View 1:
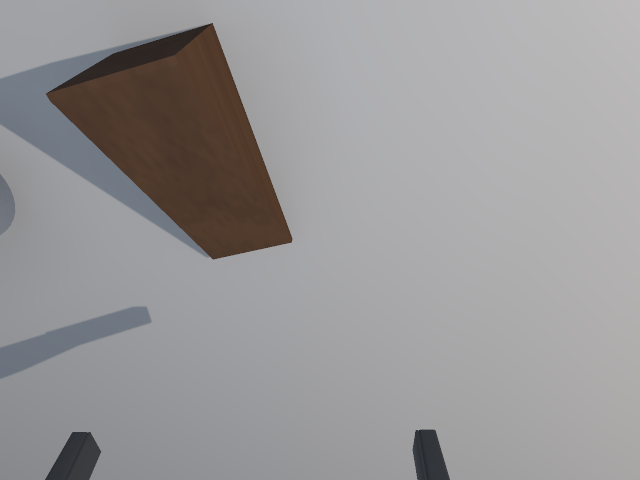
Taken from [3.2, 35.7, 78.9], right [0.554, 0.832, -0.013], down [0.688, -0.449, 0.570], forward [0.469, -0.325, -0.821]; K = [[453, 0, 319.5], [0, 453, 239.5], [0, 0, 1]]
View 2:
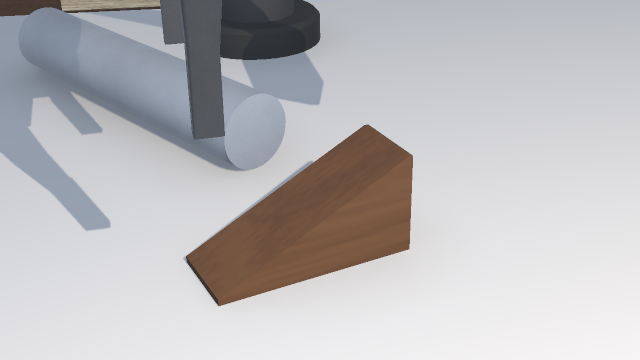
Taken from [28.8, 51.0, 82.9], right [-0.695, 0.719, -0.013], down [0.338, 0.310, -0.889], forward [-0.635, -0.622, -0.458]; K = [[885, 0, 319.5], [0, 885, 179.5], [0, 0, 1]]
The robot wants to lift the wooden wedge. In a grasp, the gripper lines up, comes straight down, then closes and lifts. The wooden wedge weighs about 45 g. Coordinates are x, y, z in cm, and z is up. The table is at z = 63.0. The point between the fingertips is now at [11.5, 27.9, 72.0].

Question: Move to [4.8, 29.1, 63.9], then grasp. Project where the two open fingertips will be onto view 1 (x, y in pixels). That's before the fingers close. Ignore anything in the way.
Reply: [65, 110] and [316, 103]

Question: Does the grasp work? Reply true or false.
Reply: true

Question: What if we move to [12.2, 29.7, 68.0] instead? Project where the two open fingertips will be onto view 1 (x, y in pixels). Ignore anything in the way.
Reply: [198, 324] and [452, 320]

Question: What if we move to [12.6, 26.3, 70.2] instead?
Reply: [113, 417] and [375, 415]
